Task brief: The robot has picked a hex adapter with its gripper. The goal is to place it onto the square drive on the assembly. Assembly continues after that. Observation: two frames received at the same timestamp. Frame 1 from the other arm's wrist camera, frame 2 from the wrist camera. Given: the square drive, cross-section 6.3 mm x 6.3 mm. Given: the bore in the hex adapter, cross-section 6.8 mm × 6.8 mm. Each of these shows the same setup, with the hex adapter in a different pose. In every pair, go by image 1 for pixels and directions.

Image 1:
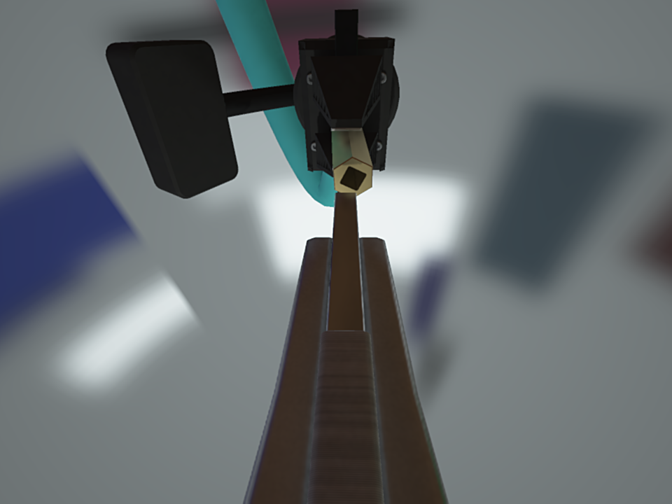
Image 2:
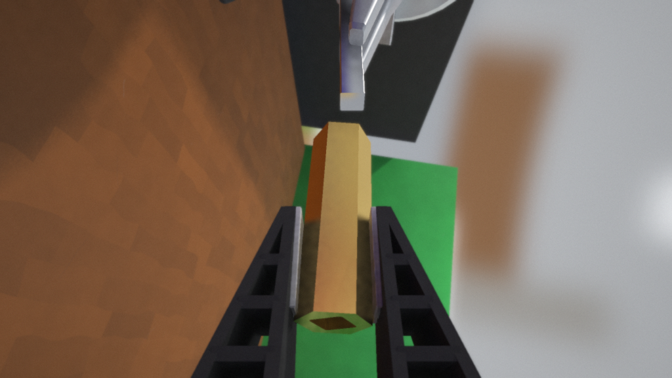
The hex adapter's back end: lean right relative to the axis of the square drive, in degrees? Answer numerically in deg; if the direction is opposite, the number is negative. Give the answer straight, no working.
-2.6

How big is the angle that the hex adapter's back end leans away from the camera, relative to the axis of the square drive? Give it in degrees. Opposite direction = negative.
-2.7

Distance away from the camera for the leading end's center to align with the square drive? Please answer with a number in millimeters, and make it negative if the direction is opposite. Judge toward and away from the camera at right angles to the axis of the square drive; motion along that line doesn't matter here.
2.6

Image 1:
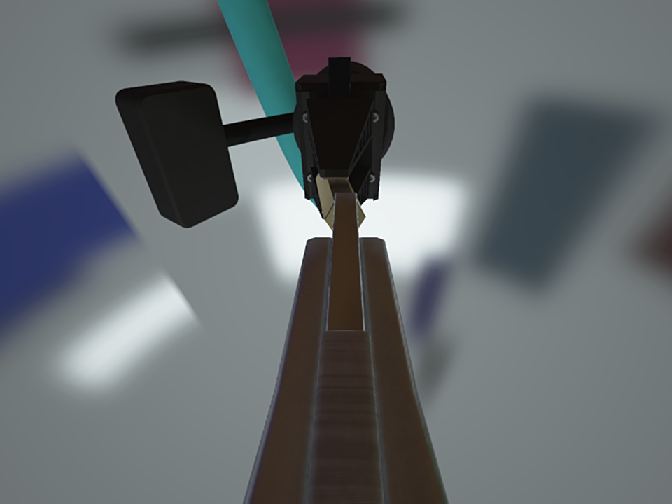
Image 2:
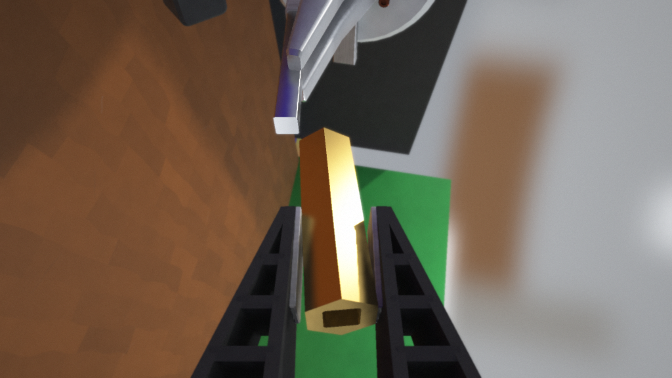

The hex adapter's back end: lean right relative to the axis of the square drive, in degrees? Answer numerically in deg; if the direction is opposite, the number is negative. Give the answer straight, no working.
-8.3

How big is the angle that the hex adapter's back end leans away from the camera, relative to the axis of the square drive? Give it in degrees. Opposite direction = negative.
5.1

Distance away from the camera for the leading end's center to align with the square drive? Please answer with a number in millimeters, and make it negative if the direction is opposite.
-10.5

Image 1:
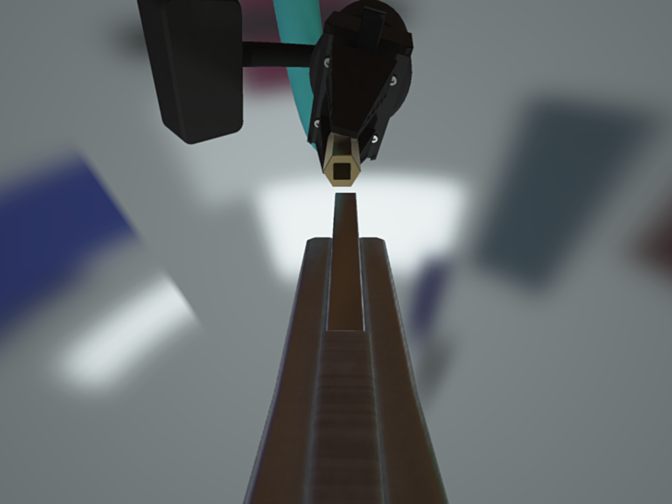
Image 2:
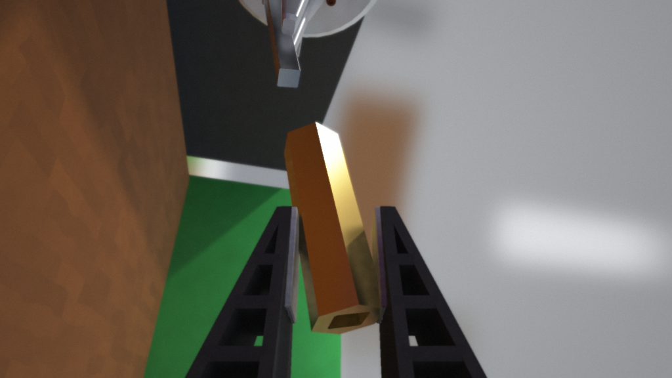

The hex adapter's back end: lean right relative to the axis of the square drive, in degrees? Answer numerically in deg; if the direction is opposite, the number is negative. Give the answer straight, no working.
0.0

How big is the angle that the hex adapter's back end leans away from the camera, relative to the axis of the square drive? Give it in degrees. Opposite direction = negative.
0.0

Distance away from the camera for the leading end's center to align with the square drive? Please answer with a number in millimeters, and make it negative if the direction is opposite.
-1.9

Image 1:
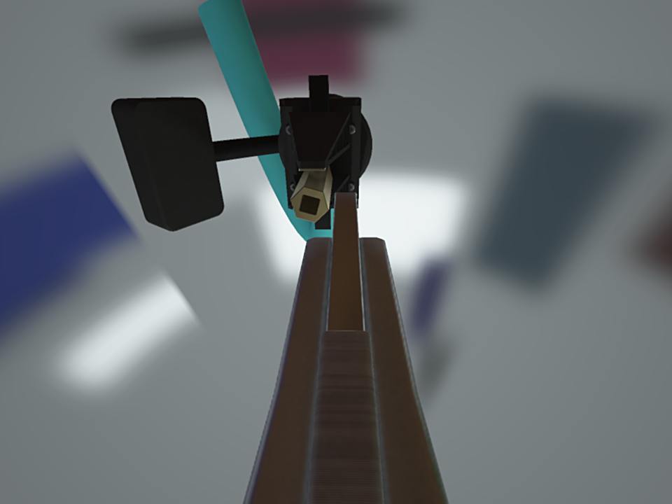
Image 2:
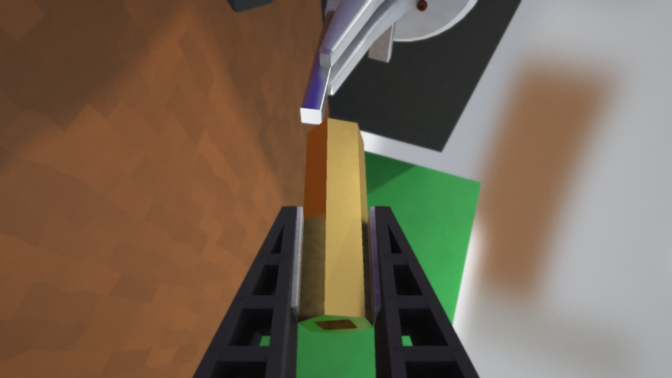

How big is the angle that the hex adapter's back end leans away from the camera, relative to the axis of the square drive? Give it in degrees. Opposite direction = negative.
8.3

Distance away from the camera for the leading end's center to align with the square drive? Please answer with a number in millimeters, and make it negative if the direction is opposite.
-12.1
